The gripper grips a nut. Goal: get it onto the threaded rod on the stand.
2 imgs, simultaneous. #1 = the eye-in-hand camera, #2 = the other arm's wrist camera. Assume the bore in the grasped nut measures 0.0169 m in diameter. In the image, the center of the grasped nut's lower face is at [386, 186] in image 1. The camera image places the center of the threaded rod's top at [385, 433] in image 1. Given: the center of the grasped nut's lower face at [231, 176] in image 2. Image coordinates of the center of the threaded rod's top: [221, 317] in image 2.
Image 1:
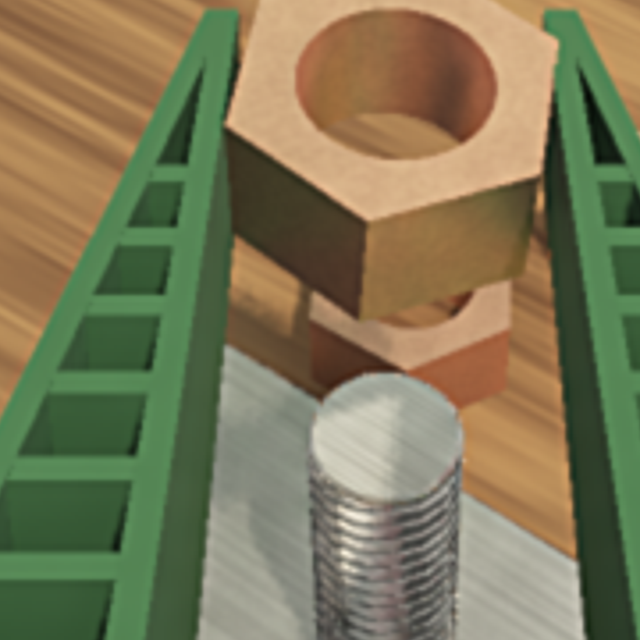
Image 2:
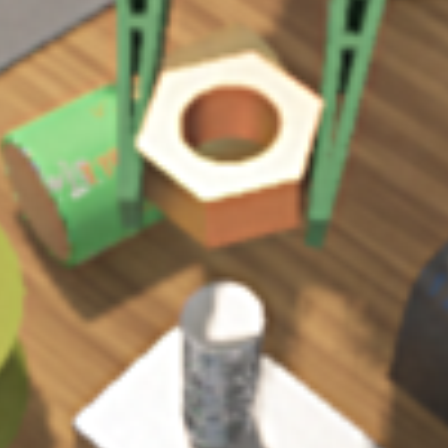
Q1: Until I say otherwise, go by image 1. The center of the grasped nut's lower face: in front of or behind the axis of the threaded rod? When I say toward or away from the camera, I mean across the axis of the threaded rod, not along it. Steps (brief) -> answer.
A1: Image 1: lower end at [386, 186], threaded rod at [385, 433]
Image 2: lower end at [231, 176], threaded rod at [221, 317]
Let g be the gap along the axis, d the offset away from image 1's camera, and s the offset to the right in image 1
s ≈ 0.1 mm
In image 1 it looks 20.9 mm out along the axis: 0.56 g + 0.83 d = 20.9
In image 2 it looks 23.1 mm out along the axis: 0.51 g - 0.86 d + 0.04 s = 23.1
Solving: g = 41.0 mm, d = -2.5 mm
So: In front
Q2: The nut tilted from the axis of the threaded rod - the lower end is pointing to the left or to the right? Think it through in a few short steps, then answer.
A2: Lower end at [386, 186]
10 mm back along its center line: [393, 110]
If it were straight, that would be at [386, 108]
The difference has a component of 7.2 px to the right
At about 11.93 px/mm, that's 7.2 / 11.93 = 0.6 mm
Its top leans asin(0.6 / 10) = 3° that way, so its lower end points to the left
So: Left
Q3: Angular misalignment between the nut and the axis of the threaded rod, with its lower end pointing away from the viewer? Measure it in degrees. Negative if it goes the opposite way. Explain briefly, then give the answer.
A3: If it were straight, the nut would be seen about 40° from end-on
It's seen about 39° from end-on
Its top leans 40 - 39 = 1° toward the viewer, so its lower end points away from the viewer
So: 1
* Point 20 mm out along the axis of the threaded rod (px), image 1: [385, 310]
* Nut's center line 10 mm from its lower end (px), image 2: [230, 138]
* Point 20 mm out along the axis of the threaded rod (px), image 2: [225, 258]
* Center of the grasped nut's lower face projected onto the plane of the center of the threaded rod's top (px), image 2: [222, 305]
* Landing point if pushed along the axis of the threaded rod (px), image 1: [387, 455]
